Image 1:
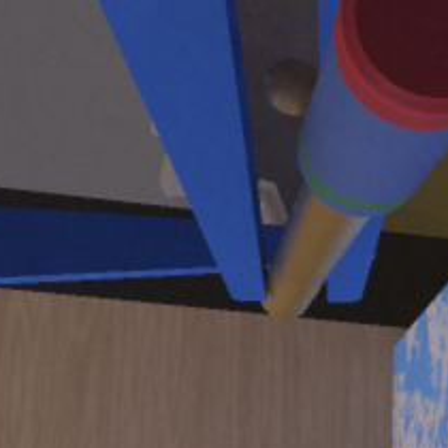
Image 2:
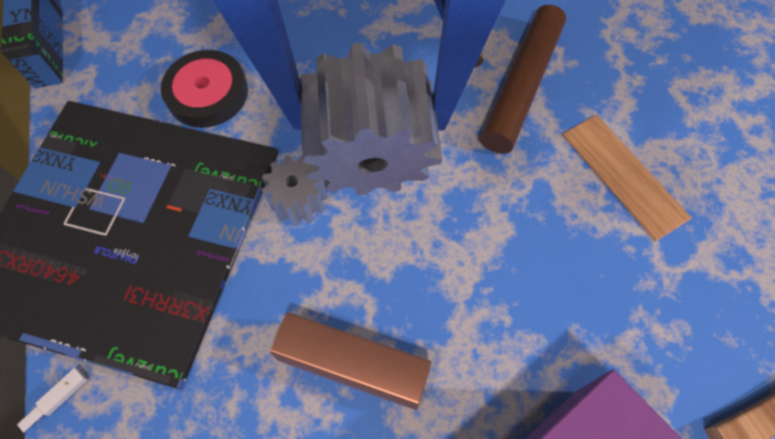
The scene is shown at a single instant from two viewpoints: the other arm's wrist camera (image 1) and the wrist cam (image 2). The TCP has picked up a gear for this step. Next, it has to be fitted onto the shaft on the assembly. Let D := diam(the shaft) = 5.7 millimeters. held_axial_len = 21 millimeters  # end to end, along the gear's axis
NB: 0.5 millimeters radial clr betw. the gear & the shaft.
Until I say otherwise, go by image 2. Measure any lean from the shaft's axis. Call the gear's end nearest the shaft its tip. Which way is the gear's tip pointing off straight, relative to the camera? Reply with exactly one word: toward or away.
away
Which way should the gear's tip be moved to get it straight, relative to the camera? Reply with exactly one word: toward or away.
toward
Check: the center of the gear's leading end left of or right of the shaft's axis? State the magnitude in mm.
Left, 25.0 mm
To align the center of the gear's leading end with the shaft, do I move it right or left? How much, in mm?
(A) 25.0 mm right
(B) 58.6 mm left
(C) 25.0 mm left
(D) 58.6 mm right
A
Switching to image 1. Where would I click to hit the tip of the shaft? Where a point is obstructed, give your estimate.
(285, 294)
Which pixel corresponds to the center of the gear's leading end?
(293, 86)
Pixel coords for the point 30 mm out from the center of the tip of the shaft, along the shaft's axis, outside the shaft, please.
(266, 328)
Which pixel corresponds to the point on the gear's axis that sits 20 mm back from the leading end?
(269, 141)
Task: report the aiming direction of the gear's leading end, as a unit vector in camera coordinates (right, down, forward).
[0.18, -0.06, -0.98]
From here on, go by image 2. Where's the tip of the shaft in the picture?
(471, 61)
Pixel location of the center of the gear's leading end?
(365, 85)
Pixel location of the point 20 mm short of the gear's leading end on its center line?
(372, 162)
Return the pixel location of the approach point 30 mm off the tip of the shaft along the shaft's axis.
(481, 179)
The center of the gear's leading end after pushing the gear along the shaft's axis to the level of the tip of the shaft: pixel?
(365, 65)
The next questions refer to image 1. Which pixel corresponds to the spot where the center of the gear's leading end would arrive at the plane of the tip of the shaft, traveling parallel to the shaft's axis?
(297, 71)
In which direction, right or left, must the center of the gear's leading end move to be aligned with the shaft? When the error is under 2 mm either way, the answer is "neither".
neither
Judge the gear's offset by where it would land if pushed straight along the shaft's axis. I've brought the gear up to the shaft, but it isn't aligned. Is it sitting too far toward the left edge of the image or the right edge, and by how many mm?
The right edge, 1.4 mm
